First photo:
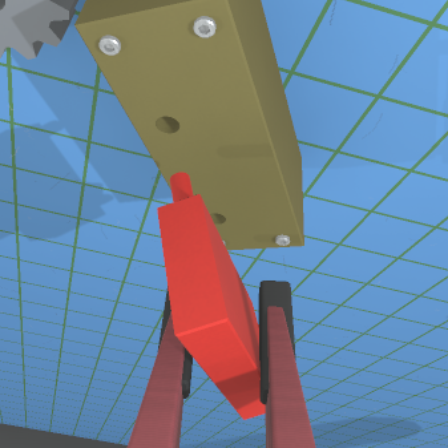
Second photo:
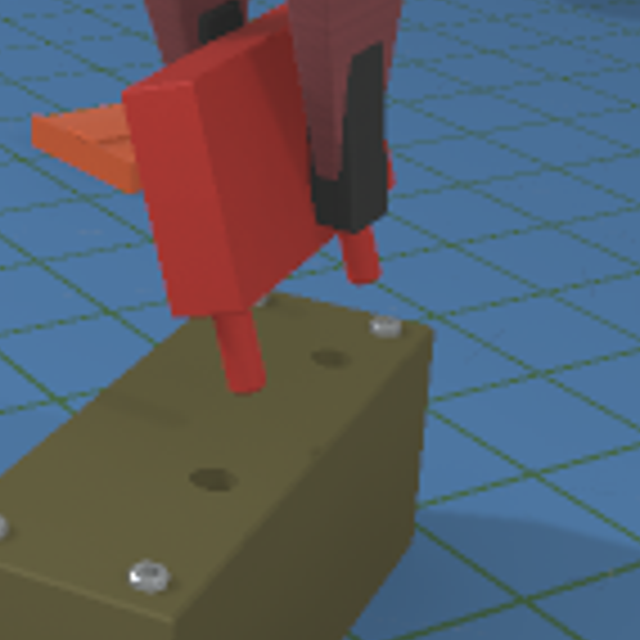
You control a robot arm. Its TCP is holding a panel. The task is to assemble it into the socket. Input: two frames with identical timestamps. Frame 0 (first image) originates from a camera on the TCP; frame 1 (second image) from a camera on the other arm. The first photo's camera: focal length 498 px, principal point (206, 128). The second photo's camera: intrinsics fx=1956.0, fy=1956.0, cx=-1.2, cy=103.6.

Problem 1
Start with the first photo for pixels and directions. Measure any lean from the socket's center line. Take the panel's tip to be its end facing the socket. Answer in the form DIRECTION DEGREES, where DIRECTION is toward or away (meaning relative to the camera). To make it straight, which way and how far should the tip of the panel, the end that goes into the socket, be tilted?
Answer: toward 7
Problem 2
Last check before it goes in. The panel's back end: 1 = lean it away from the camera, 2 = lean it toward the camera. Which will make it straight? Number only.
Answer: 1
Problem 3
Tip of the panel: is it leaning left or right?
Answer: Left.
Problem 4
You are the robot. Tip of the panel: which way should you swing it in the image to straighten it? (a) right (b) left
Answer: a
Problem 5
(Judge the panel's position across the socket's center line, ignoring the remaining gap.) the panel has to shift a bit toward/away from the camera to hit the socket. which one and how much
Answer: toward, 10 mm
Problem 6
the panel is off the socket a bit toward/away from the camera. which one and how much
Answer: away, 10 mm
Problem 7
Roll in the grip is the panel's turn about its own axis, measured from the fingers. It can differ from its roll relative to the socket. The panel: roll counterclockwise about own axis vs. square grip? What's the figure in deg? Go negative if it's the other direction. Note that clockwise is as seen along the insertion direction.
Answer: 16
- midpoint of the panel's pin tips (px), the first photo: (203, 223)
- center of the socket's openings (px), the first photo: (194, 176)
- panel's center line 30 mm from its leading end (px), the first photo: (226, 333)
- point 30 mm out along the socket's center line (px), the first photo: (177, 286)
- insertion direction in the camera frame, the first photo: [0.10, -0.74, 0.67]
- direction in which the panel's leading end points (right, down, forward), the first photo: [-0.18, -0.66, 0.73]
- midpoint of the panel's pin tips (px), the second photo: (311, 331)
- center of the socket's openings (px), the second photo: (277, 415)
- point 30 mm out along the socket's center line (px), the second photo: (295, 193)
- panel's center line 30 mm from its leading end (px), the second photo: (262, 110)
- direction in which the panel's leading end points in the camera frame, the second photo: [0.23, 0.96, 0.15]
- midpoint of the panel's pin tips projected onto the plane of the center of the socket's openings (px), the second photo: (306, 385)
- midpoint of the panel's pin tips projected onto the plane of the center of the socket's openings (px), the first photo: (206, 199)
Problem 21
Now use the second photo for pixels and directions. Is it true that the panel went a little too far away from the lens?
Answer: Yes
